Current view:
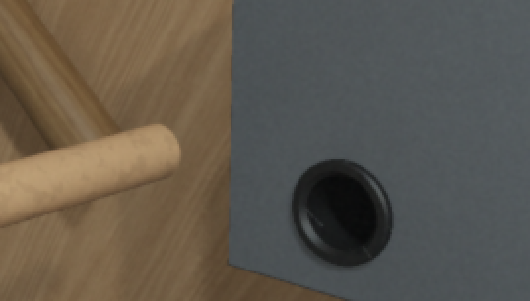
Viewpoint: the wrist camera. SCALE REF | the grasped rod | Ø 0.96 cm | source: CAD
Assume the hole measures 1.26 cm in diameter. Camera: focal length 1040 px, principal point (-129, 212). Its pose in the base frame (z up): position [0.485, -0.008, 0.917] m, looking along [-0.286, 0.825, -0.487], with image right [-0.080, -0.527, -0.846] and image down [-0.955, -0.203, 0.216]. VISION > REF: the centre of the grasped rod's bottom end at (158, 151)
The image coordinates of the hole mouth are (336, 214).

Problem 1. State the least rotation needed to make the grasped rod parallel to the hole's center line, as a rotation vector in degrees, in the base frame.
[0, 1, 0]
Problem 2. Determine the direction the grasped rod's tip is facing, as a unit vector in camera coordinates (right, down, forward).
[0.84, -0.23, 0.48]
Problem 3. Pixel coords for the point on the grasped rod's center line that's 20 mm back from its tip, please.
(70, 176)
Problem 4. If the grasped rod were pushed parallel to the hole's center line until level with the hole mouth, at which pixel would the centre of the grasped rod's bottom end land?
(223, 134)
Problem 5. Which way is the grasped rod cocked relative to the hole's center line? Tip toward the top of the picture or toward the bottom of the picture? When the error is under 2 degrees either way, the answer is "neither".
neither
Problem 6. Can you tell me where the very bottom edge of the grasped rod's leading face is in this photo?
(167, 177)
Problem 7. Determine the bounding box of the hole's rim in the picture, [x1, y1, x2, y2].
[303, 176, 372, 251]
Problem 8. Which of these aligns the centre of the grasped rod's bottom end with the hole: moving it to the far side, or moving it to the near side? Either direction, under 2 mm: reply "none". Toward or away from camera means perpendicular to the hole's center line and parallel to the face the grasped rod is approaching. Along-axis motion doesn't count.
near side
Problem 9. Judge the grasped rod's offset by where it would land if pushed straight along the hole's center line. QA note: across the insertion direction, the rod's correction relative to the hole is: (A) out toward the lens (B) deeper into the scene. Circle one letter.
A
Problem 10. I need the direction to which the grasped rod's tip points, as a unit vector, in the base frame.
[0.02, 0.00, -1.00]
